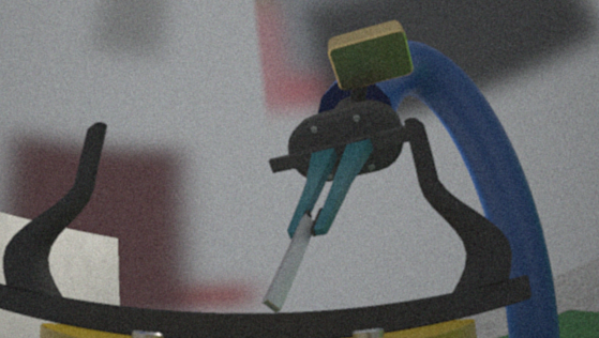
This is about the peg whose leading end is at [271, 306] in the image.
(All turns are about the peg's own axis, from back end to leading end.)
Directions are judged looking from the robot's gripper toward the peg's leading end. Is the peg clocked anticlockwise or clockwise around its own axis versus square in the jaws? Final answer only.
clockwise
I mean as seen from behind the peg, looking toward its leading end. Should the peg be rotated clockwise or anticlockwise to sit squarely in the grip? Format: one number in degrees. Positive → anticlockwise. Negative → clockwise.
31
